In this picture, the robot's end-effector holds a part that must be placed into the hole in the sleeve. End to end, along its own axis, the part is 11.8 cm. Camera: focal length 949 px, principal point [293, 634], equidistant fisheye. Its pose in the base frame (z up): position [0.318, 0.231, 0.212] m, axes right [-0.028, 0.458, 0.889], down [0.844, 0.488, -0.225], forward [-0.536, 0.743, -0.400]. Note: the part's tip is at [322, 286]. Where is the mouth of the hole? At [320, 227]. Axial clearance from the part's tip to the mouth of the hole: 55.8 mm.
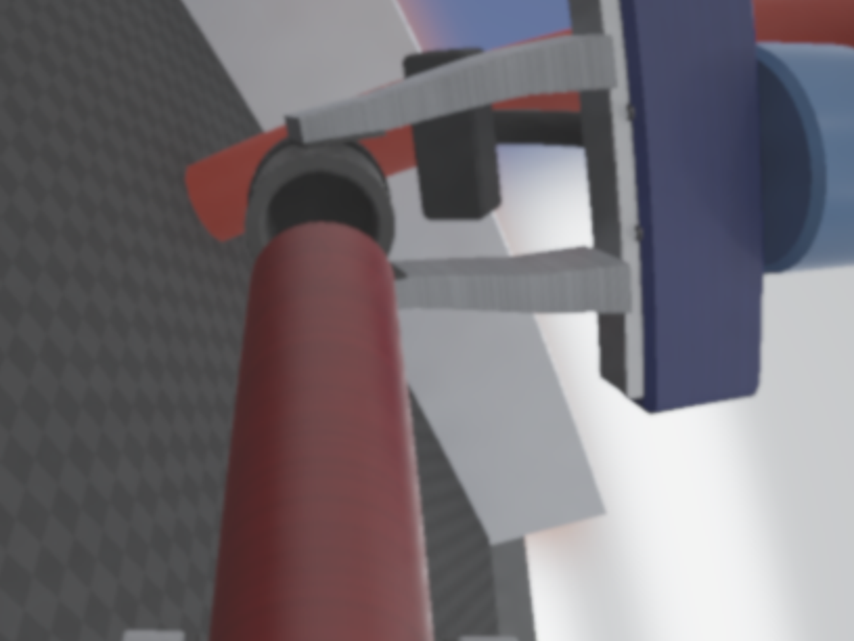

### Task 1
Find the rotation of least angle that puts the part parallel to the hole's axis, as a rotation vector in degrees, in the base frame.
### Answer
[0, -7, -13]
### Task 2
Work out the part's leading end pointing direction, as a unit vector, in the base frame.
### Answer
[-0.99, 0.11, -0.06]
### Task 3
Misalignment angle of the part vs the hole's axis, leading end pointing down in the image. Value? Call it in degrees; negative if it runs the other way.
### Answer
-15
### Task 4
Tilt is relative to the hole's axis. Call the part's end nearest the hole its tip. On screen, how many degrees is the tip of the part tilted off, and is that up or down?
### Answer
15°, up
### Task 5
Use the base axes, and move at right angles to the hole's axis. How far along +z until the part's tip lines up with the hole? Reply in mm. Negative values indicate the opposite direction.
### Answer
+0.1
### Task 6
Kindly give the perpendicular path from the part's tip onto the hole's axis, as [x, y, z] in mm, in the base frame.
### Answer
[-0.1, -0.2, 0.1]
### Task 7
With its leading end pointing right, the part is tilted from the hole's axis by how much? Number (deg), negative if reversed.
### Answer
0
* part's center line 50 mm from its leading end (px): [321, 460]
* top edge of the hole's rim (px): [320, 172]
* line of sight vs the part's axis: 29°
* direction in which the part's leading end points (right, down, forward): [0.02, -0.77, 0.64]
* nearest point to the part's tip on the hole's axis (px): [322, 285]
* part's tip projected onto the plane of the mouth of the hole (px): [320, 227]
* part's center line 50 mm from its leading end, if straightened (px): [325, 380]
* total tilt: 15°
